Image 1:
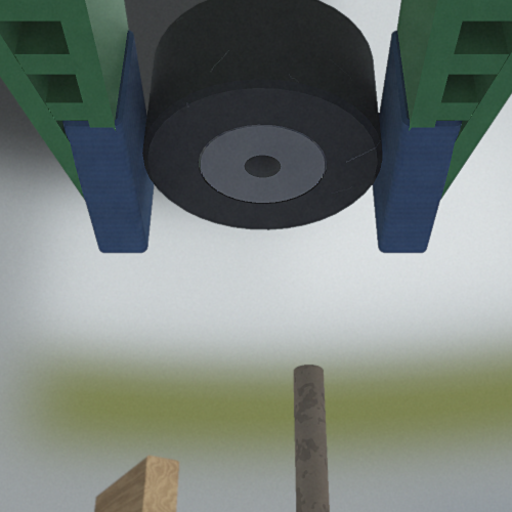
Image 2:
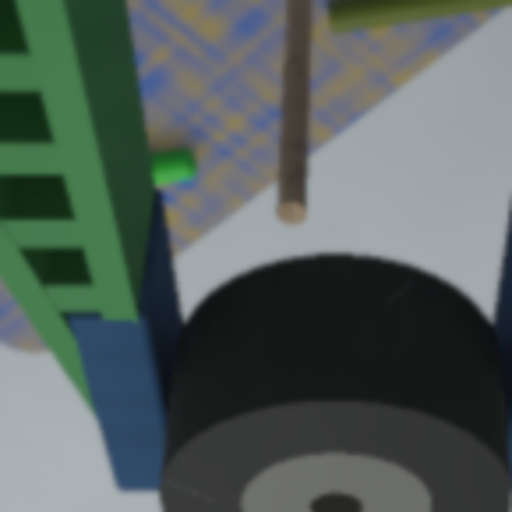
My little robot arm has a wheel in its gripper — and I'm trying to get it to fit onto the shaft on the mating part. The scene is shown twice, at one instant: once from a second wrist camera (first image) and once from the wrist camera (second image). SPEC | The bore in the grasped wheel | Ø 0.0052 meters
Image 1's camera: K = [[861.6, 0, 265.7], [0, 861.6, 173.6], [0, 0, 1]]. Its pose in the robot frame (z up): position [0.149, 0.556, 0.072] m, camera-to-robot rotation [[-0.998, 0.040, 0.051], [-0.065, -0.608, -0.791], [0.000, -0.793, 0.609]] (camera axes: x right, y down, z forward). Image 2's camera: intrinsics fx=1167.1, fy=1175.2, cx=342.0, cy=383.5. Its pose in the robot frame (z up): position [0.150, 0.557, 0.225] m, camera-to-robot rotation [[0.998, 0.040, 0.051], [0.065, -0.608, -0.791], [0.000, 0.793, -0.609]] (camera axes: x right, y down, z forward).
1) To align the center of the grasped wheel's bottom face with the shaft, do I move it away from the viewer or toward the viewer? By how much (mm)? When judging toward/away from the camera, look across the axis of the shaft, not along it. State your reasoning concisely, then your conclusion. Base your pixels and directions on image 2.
Image 2: leading end at (338, 360), shaft at (291, 214)
Image 1: leading end at (262, 166), shaft at (308, 371)
Let g be the gap along the axis, d the offset away from image 2's camera, and s the offset to the right in image 2
s ≈ 5.7 mm
In image 2 it looks 15.0 mm out along the axis: 0.7 g + 0.72 d - 0.02 s = 15.0
In image 1 it looks 28.5 mm out along the axis: 0.91 g - 0.42 d + 0.01 s = 28.5
Solving: g = 28.3 mm, d = -6.5 mm
Final answer: 6.5 mm away

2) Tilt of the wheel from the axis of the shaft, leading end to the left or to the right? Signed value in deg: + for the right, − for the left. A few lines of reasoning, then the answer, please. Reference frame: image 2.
Leading end at (338, 360)
10 mm back along its center line: (337, 438)
If it were straight, that would be at (338, 438)
The difference has a component of 0.7 px to the left
At about 9.9 px/mm, that's 0.7 / 9.9 = 0.1 mm
Its tail end leans asin(0.1 / 10) = 1° that way, so its leading end points to the right
Final answer: 1
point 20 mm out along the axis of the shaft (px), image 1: (304, 240)
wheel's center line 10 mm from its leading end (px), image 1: (263, 113)
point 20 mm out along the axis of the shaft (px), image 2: (286, 337)
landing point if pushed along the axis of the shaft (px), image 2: (338, 176)
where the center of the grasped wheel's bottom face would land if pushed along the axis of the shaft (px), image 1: (262, 348)

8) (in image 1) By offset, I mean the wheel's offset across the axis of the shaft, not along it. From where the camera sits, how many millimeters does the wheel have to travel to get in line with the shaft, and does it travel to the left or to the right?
5.8 mm, to the right

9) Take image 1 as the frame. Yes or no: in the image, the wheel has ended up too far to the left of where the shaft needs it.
Yes
